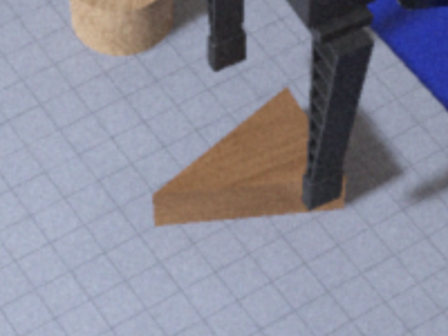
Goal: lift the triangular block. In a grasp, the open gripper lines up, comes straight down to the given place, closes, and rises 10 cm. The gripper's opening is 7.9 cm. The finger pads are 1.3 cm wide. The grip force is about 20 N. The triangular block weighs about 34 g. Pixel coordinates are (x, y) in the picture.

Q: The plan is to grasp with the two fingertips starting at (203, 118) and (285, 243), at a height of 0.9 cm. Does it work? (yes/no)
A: yes
